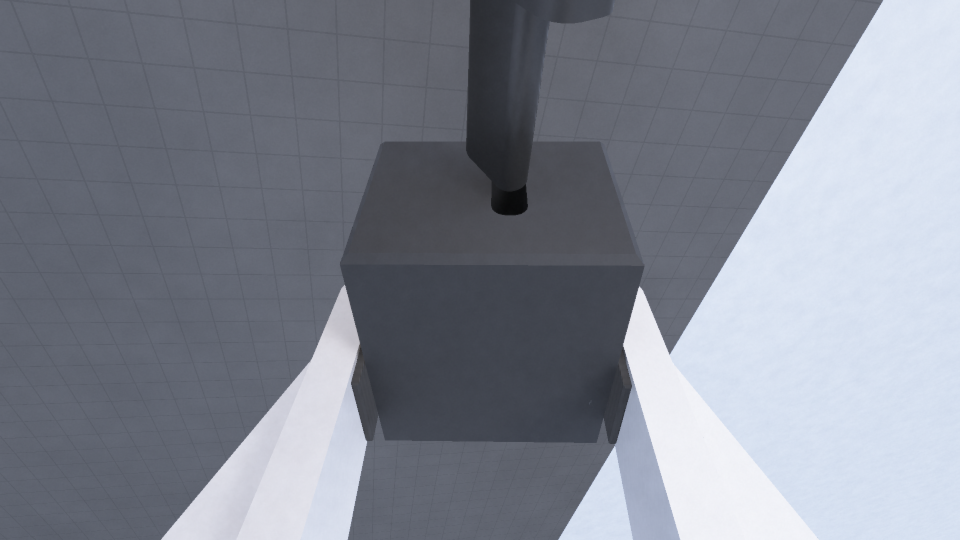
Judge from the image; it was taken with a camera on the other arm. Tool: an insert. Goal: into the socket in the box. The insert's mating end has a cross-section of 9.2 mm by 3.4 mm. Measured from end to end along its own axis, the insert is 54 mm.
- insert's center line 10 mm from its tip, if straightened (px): [496, 76]
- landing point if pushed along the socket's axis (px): [495, 183]
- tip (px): [495, 167]
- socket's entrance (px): [508, 189]
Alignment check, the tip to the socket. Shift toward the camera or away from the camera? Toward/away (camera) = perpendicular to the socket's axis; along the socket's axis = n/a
toward
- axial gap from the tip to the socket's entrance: 2 mm
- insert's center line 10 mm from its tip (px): [502, 82]
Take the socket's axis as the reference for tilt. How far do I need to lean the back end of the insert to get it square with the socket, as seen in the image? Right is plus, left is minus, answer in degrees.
-3°
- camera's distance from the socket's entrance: 5.8 cm
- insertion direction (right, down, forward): [0.01, 0.74, 0.67]
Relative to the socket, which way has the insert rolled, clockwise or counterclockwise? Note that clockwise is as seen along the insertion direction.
counterclockwise
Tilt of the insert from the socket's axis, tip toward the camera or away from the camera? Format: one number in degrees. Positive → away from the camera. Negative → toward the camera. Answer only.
6
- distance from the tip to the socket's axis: 2 mm
